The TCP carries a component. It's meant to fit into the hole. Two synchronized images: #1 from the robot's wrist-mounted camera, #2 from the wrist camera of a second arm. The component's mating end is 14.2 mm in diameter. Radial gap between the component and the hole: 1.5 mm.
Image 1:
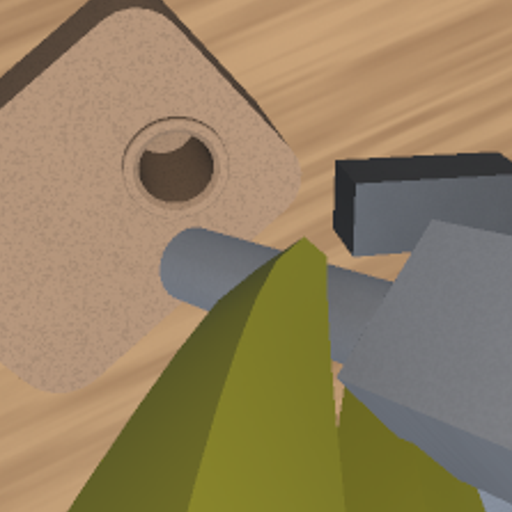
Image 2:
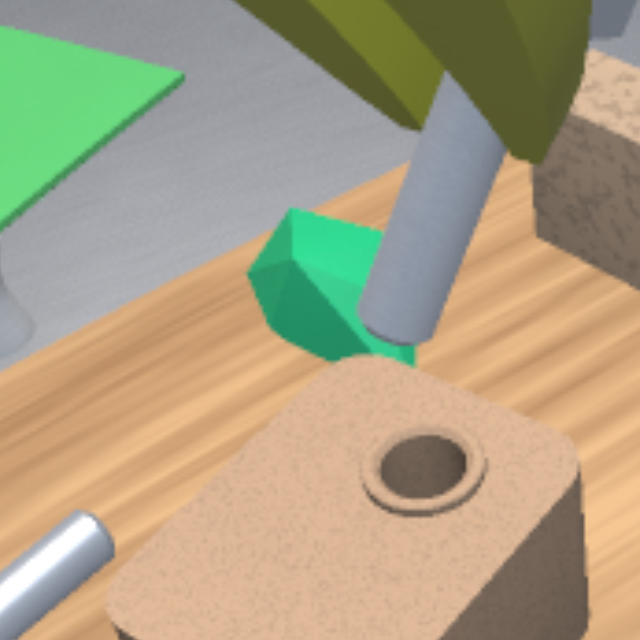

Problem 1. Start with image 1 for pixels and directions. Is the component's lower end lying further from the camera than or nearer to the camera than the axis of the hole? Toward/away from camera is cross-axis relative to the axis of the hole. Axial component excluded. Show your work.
Image 1: leading end at (186, 262), hole at (177, 170)
Image 2: leading end at (391, 330), hole at (422, 461)
Let g be the gap along the axis, d the offset away from image 1's camera, and s the offset to the right in image 1
s ≈ -3.4 mm
In image 1 it looks 17.5 mm out along the axis: 0.33 g + 0.95 d + 0.02 s = 17.5
In image 2 it looks 23.4 mm out along the axis: 0.7 g - 0.68 d + 0.23 s = 23.4
Solving: g = 39.3 mm, d = 4.9 mm
=> further

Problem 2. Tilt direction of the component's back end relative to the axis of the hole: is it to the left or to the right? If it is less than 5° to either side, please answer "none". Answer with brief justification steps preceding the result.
Leading end at (186, 262)
50 mm back along its center line: (369, 323)
If it were straight, that would be at (223, 405)
The difference has a component of 165.9 px to the right
At about 6.86 px/mm, that's 165.9 / 6.86 = 24.2 mm
Its back end leans asin(24.2 / 50) = 29° that way, so its leading end points to the left
=> right

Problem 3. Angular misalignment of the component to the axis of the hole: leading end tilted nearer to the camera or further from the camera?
further

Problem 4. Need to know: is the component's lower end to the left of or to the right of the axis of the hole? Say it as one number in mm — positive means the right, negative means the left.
-3.4
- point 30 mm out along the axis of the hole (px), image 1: (191, 216)
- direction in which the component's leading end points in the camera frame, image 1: [-0.71, -0.08, 0.70]
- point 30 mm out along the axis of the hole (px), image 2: (403, 347)
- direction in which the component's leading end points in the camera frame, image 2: [-0.37, 0.76, 0.54]
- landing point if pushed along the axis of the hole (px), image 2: (417, 484)
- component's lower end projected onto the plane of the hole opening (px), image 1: (168, 193)
